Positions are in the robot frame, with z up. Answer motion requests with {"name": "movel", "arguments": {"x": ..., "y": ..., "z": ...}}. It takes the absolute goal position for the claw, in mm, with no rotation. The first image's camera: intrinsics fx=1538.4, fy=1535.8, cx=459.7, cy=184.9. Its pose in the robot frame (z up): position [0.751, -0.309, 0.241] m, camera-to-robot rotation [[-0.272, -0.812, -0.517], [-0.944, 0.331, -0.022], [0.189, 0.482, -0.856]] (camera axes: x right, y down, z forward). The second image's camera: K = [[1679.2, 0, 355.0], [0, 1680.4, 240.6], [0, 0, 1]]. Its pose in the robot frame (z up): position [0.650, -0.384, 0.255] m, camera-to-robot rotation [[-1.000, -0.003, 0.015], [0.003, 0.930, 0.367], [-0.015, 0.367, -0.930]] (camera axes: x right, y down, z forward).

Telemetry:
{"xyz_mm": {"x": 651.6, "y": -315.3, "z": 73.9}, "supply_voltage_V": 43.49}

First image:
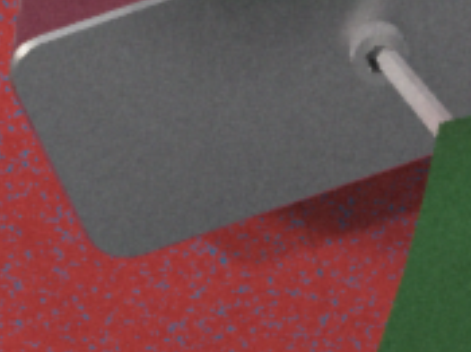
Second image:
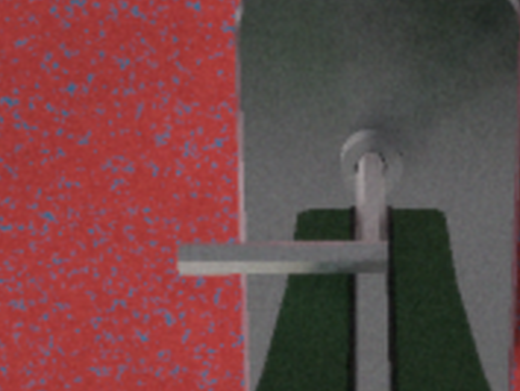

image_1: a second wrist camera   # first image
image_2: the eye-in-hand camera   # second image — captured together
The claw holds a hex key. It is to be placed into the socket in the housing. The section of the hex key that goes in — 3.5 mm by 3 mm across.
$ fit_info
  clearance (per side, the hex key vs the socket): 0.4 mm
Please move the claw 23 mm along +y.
{"name": "movel", "arguments": {"x": 651.6, "y": -292.3, "z": 73.9}}
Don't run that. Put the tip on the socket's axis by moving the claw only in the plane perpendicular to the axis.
{"name": "movel", "arguments": {"x": 651.5, "y": -314.5, "z": 73.9}}
